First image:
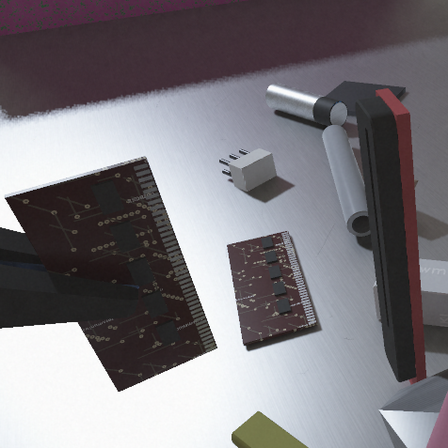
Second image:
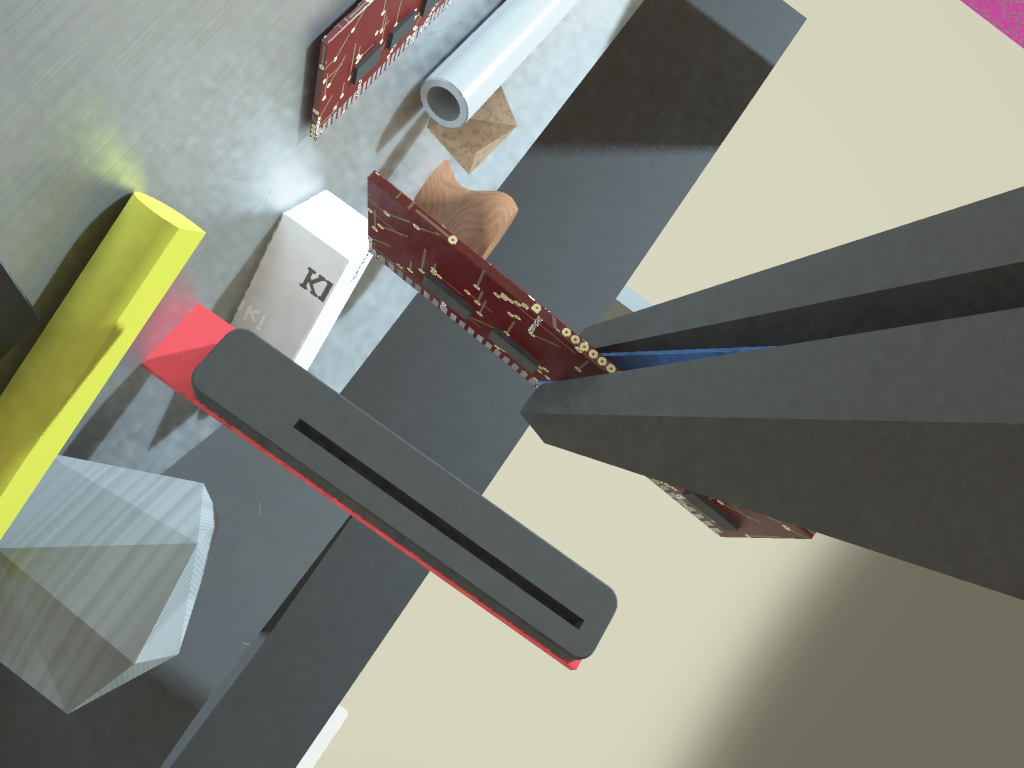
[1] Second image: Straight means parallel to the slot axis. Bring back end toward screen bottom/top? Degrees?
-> Toward screen top, 10.1°
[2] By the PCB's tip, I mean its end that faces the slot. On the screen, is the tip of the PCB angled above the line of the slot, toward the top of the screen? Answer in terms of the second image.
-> Yes
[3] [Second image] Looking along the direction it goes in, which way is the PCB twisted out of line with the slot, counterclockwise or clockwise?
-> It's twisted 3.5° clockwise out of line.
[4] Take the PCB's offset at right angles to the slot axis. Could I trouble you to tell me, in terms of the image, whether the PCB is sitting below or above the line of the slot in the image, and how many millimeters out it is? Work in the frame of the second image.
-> Above, 13.5 mm
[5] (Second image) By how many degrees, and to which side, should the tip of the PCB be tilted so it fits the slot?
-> 6.9° to the left
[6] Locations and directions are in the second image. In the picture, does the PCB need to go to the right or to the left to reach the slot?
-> It needs to go to the left.
